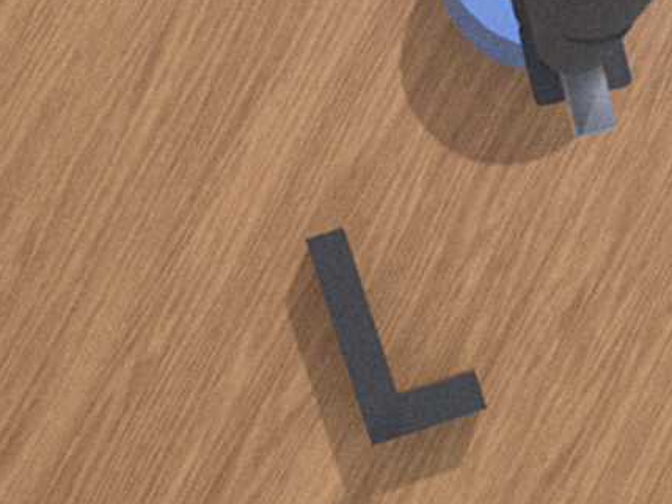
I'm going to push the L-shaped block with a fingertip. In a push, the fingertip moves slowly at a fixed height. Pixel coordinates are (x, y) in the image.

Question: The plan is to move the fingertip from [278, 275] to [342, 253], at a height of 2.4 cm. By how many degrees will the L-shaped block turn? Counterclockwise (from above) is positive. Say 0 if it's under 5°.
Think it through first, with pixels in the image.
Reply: In the image, it goes mostly right.
The center of mass is at [380, 353].
The push's line passes above the center of mass.
Pushing right, above the center of mass, turns it clockwise.
Answer: -14
